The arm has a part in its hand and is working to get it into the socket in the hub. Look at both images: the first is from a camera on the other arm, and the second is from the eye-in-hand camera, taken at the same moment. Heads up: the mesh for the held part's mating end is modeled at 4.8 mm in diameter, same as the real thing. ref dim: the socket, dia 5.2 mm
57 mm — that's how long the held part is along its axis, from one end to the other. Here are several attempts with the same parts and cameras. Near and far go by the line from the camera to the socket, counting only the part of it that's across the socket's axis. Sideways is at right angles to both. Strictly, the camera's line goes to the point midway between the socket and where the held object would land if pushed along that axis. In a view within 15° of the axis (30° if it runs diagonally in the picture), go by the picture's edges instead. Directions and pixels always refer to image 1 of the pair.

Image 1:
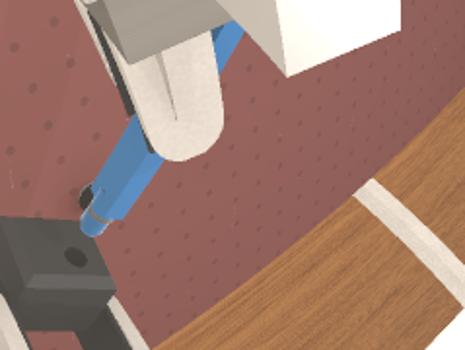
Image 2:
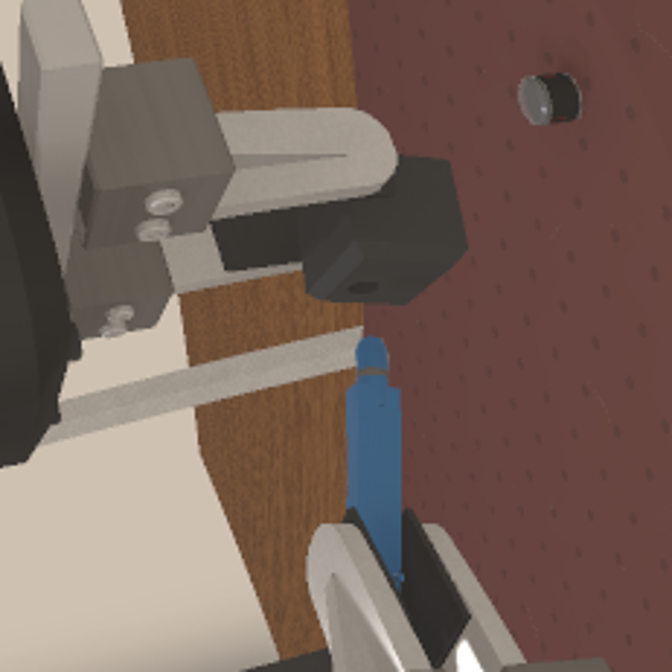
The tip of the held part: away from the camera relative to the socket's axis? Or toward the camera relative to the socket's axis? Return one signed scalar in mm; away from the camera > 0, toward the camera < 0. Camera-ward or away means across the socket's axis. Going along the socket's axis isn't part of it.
-2

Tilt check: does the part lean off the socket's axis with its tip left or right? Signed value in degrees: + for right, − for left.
-4

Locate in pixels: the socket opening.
(75, 257)

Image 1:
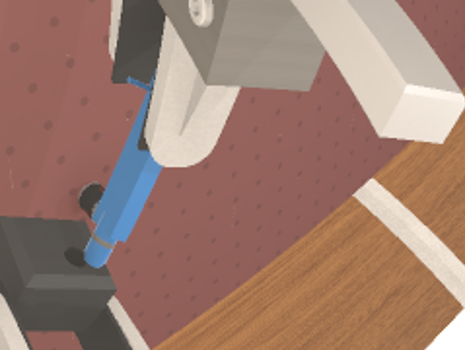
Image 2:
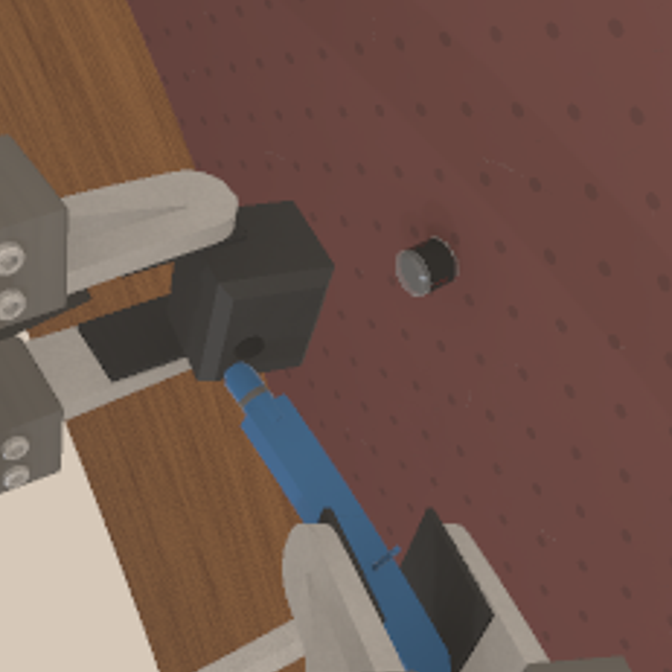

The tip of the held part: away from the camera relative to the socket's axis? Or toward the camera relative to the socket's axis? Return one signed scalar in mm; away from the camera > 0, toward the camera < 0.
-1

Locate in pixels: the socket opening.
(75, 257)
